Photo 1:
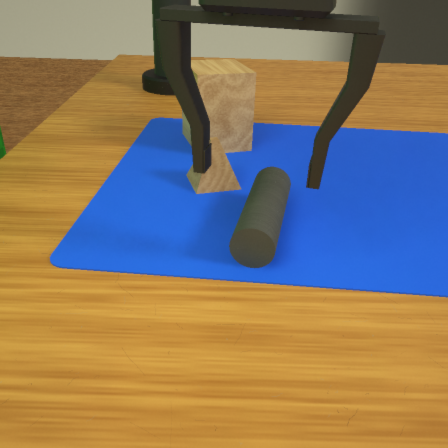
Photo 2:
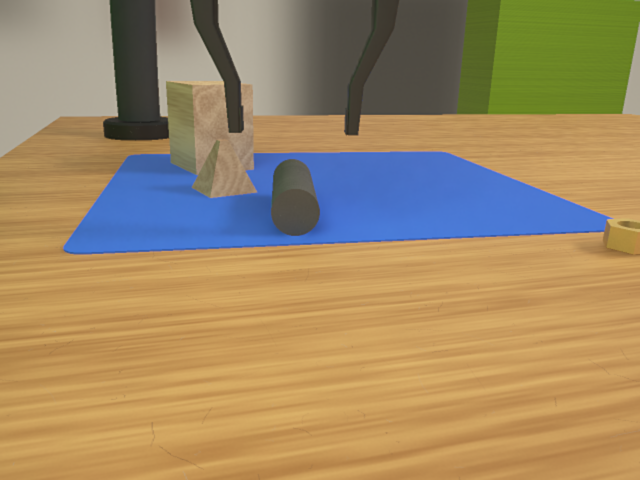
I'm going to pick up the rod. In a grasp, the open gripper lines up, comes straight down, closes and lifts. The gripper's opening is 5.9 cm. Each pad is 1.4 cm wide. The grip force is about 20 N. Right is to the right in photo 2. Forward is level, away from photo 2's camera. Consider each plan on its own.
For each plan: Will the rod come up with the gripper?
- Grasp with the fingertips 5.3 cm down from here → Yes
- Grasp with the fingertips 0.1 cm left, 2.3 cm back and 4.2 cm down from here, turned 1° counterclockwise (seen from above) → No
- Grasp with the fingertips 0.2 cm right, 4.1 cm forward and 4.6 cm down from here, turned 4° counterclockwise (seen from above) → Yes
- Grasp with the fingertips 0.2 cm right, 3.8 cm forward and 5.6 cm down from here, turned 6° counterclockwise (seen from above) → Yes
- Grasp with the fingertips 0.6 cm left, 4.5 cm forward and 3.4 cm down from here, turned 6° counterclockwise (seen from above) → No
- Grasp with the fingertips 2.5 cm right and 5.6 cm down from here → No
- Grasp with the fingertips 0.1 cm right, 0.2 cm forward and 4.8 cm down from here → Yes
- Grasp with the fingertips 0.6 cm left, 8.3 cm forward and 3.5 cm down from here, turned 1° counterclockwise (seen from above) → No
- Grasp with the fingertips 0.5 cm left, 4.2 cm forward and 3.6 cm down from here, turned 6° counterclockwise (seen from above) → No
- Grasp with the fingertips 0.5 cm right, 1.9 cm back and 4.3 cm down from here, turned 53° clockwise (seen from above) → No
